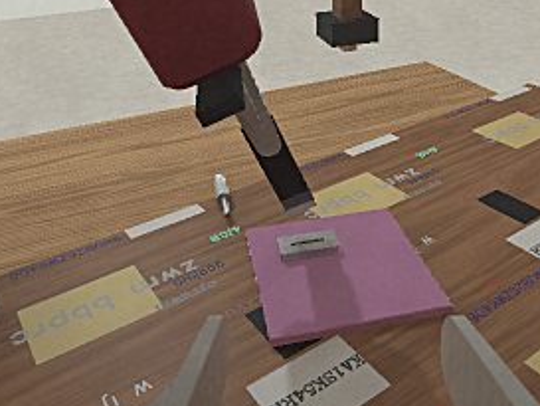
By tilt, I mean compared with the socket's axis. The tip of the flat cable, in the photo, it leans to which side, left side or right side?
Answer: right

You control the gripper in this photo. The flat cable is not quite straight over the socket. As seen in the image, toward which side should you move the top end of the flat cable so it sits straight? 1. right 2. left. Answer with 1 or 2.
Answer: 1

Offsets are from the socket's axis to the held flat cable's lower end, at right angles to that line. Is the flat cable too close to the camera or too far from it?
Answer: Too far

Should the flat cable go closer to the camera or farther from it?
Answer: Closer

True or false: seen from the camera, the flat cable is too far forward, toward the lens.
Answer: False

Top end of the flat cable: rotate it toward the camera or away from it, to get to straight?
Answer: Away

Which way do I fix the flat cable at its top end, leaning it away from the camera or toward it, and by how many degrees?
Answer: Away from the camera, 5.1°

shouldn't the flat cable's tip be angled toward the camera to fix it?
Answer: yes

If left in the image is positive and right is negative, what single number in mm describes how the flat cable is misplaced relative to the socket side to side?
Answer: +1.9 mm

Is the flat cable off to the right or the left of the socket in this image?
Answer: The left
